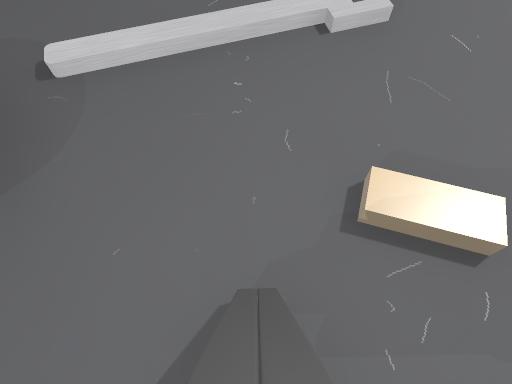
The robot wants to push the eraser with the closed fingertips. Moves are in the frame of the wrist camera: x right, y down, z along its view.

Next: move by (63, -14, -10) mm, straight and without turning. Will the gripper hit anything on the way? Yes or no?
No

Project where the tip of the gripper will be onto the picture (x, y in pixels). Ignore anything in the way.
(455, 258)

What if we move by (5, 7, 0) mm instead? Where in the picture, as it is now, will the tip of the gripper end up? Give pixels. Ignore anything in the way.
(270, 315)
